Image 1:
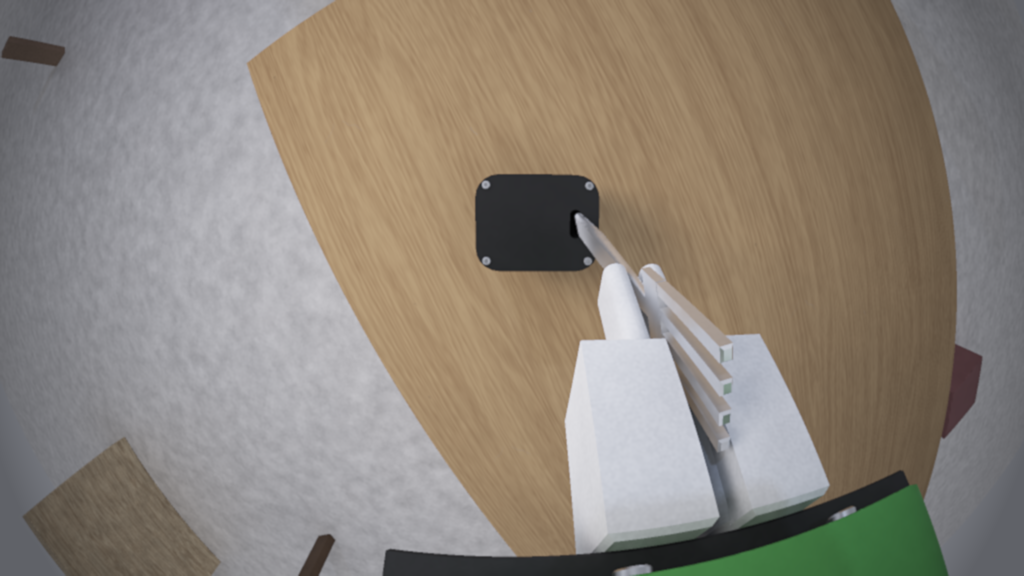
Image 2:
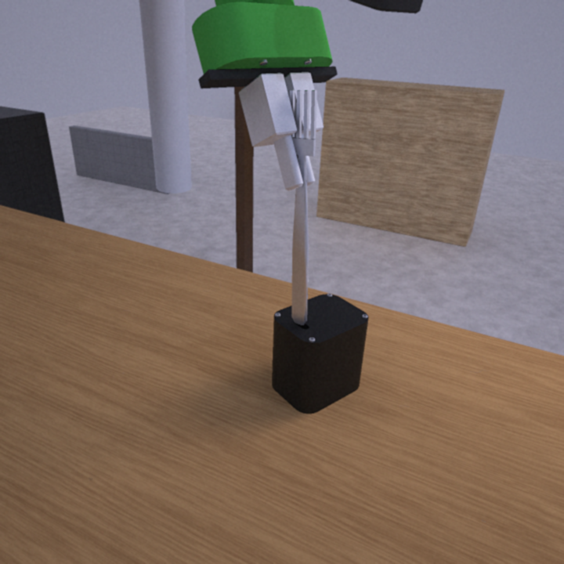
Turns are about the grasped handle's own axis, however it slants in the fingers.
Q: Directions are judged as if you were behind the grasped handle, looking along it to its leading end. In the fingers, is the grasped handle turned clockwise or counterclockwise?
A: counterclockwise

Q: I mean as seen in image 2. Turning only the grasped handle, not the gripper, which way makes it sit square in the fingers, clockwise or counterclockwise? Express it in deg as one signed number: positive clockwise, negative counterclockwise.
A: 14

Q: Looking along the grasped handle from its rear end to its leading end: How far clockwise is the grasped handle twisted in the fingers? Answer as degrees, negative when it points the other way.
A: -14

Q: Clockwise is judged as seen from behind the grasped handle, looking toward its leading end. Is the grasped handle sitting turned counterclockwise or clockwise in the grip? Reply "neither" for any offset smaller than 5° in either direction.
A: counterclockwise
